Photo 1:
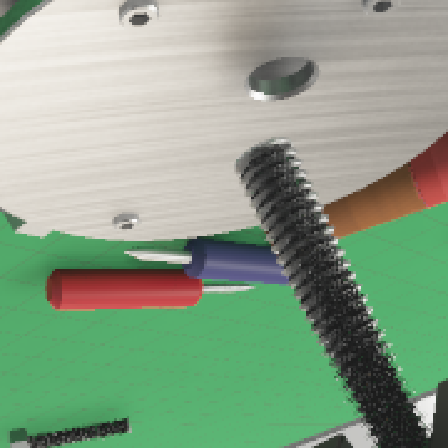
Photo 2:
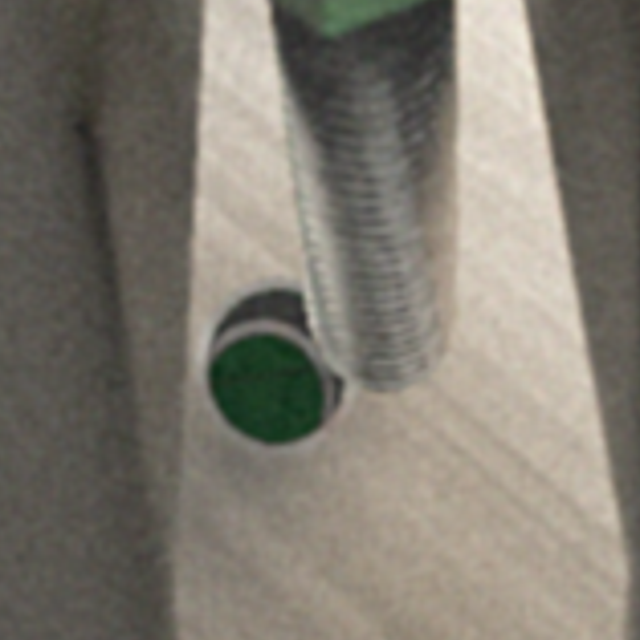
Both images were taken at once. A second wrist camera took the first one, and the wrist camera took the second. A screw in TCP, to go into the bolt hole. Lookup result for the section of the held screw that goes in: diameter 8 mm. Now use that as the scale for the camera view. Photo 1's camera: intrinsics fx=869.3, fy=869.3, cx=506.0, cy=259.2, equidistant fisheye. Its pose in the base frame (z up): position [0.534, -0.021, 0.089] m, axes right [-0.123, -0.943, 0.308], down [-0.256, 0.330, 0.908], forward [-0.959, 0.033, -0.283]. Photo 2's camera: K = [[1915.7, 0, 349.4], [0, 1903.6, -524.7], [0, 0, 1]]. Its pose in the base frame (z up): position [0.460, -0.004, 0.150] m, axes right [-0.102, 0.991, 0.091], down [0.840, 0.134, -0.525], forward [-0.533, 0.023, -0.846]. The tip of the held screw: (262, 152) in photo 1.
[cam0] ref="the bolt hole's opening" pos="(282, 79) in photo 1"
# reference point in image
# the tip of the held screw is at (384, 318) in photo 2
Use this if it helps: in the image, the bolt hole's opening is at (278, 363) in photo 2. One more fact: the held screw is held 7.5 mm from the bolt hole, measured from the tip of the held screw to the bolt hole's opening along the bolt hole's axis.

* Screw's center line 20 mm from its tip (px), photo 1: (332, 301)
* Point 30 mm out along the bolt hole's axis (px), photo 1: (341, 310)
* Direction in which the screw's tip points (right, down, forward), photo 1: [-0.46, -0.88, 0.09]
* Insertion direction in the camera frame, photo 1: [-0.31, -0.91, 0.28]
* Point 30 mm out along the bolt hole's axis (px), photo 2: (319, 273)
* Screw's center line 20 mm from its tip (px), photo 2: (373, 157)
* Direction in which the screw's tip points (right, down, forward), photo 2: [0.04, 0.69, 0.72]
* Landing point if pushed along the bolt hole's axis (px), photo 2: (370, 338)
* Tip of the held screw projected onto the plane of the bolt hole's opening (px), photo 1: (250, 100)
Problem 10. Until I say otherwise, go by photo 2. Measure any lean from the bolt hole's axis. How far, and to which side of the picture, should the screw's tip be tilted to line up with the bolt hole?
7° to the left
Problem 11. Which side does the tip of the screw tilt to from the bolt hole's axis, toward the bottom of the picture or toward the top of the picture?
Down
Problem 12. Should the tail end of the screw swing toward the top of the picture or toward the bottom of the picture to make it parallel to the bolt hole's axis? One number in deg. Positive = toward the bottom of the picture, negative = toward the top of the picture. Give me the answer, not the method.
12
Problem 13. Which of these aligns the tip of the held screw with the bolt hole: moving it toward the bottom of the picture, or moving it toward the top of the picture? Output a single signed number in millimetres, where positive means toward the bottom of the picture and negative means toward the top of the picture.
1.4
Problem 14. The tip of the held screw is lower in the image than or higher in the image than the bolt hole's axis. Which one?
Higher
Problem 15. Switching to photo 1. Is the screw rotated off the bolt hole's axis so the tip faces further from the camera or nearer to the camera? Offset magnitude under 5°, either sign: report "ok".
Nearer
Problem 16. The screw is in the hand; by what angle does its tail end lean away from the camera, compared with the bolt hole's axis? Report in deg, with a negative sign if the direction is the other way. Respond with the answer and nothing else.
9
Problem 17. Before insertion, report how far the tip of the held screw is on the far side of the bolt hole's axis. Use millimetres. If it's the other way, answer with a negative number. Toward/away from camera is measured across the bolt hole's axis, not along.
3.2
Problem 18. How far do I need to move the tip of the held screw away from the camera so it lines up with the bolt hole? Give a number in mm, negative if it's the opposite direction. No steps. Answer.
-3.2
